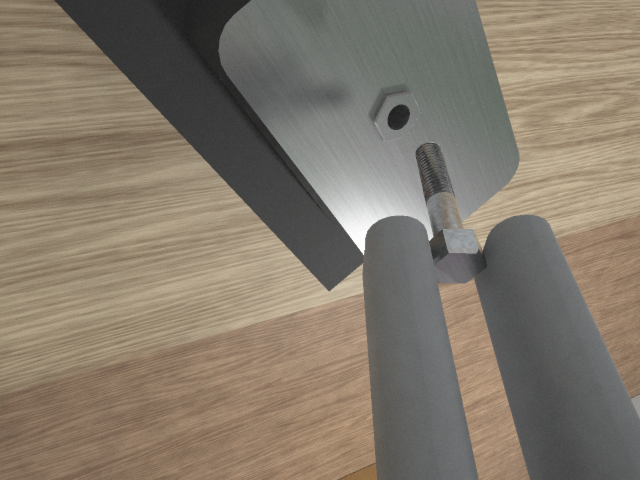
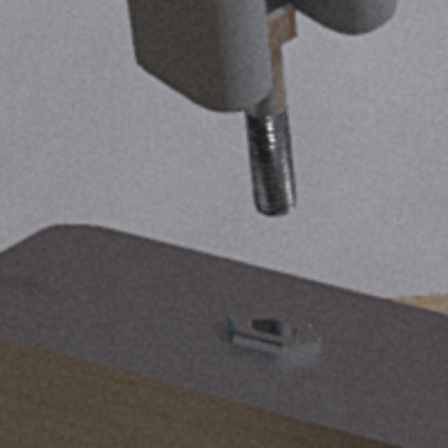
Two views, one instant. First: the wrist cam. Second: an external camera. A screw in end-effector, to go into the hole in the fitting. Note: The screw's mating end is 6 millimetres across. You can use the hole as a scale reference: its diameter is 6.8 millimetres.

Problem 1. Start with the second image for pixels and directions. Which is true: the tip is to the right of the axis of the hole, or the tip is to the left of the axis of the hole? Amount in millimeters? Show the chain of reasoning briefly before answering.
Tip at (275, 204), hole at (273, 327)
Gap along the axis ≈ 18.5 mm
Pushed straight in, it lands at (253, 331)
Its miss has a component of 18.3 px to the left
Scale that way ≈ 7.24 px/mm
Offset = 18.3 / 7.24 = 2.5 mm
Answer: left, 2.5 mm
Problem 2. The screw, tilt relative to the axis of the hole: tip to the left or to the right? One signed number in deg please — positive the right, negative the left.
11
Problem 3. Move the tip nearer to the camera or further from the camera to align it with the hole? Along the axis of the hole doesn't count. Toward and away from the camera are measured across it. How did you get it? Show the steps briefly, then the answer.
The second image: tip at (275, 204), hole at (273, 327)
The first image: tip at (428, 151), hole at (398, 117)
Let g be the gap along the axis, d the offset away from the second image's camera, and s the offset to the right in the second image
s ≈ -2.5 mm
In the second image it looks 16.5 mm out along the axis: 0.95 g + 0.31 d = 16.5
In the first image it looks 3.0 mm across the axis (down is positive): -0.99 d + 0.15 s = 3.0
Solving: g = 18.5 mm, d = -3.4 mm
Answer: further
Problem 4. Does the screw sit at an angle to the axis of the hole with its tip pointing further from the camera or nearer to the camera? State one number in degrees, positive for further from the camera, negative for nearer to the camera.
26
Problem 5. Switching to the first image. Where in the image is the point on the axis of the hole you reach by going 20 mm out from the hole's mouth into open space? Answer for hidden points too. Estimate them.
(447, 147)
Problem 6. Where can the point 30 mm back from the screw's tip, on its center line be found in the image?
(452, 248)
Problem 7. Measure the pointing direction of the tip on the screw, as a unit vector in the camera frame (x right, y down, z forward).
[0.00, -0.71, 0.70]
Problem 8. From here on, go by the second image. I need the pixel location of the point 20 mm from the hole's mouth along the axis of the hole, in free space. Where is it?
(296, 190)
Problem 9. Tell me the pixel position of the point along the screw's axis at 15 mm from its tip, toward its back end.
(266, 118)
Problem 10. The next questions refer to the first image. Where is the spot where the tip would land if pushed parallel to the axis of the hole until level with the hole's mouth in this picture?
(384, 123)
